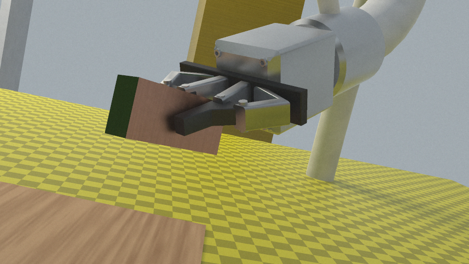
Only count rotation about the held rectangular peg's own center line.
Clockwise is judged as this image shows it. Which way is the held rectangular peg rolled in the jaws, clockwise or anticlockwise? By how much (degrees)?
6° anticlockwise

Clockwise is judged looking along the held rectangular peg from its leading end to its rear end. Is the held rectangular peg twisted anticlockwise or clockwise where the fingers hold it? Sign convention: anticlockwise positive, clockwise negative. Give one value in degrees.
6
